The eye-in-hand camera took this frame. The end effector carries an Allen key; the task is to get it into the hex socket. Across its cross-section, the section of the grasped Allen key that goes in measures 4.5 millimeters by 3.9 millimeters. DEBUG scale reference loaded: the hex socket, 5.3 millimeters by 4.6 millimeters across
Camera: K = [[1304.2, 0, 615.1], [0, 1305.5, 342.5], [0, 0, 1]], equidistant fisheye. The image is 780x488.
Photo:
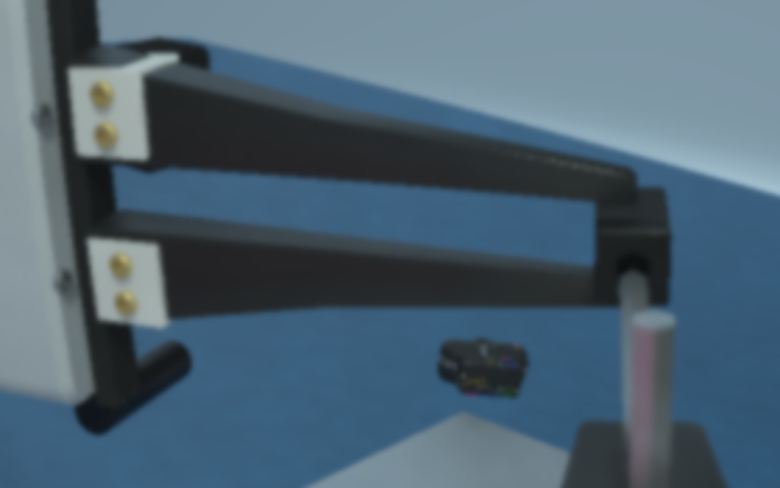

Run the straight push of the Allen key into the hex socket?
Yes. It's lined up and straight, so push it straight in.
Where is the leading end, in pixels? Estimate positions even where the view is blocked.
[633, 283]
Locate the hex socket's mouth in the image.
[632, 269]
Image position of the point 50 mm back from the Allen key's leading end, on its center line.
[641, 439]
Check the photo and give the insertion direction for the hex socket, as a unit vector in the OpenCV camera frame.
[-0.01, -0.41, 0.91]
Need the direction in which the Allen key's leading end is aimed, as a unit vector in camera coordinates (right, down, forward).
[-0.01, -0.41, 0.91]
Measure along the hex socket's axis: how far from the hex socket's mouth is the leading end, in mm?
5.5 mm
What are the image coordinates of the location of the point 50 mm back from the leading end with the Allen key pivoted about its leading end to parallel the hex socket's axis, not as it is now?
[641, 438]
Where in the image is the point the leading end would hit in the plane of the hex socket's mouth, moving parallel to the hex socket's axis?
[632, 270]
